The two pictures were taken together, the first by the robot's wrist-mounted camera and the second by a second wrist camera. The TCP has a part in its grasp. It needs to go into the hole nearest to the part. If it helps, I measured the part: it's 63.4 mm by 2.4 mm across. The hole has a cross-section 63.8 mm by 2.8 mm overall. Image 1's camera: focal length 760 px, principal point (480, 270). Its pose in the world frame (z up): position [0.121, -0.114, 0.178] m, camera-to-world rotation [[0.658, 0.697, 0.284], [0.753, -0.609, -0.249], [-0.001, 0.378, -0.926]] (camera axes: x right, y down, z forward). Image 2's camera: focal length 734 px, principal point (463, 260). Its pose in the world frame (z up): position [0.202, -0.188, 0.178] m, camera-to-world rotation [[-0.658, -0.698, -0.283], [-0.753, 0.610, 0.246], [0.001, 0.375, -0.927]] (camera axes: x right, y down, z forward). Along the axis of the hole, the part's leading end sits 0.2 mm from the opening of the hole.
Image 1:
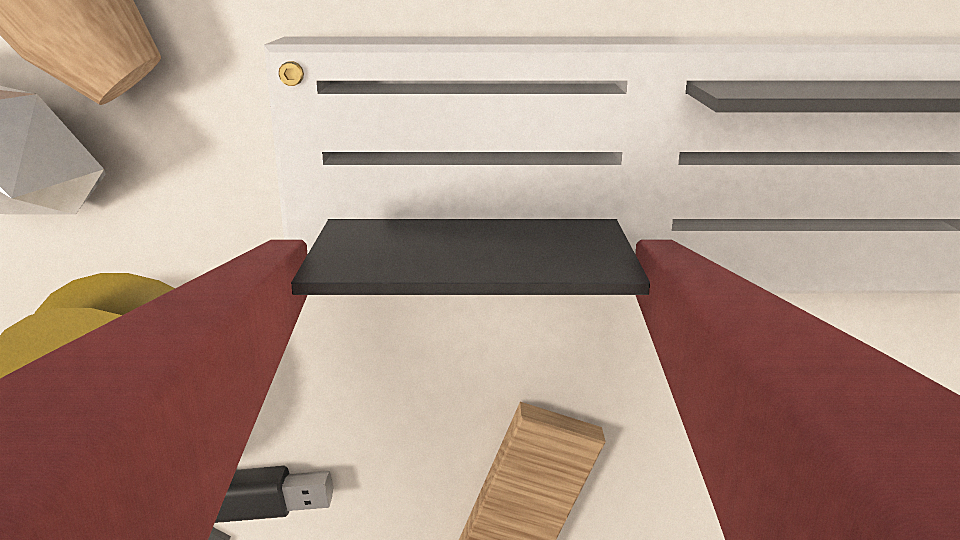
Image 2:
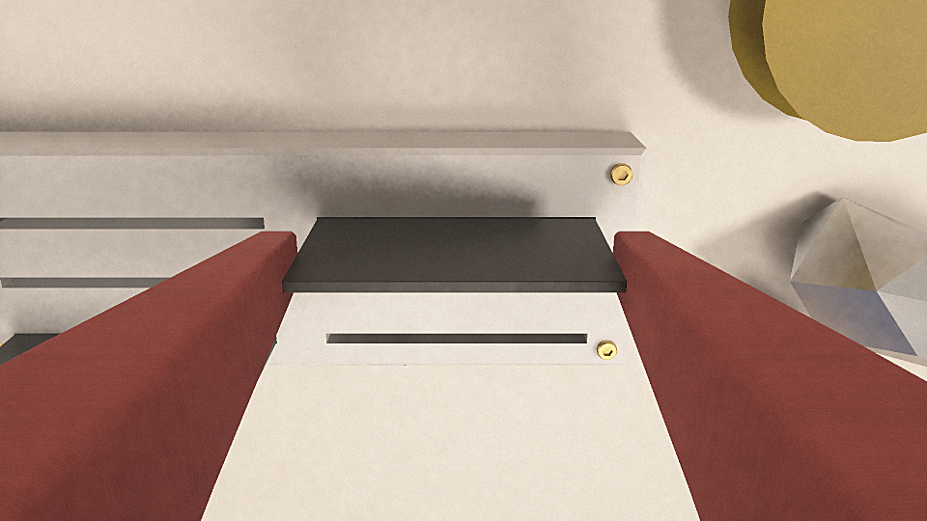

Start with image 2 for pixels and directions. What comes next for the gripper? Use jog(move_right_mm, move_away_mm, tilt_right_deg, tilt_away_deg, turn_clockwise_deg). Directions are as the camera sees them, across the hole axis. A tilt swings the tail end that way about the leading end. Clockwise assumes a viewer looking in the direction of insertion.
jog(0.0, -0.1, 0, 0, 0)
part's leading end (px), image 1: (472, 224)
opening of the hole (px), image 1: (472, 224)
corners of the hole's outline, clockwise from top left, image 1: (327, 218), (617, 218), (616, 230), (328, 230)
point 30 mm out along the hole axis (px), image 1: (470, 277)
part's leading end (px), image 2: (456, 223)
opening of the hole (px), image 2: (456, 223)
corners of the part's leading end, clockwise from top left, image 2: (318, 218), (593, 218), (593, 228), (319, 228)
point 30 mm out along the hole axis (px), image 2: (454, 274)
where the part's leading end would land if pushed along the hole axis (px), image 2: (456, 223)
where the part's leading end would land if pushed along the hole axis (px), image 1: (472, 224)
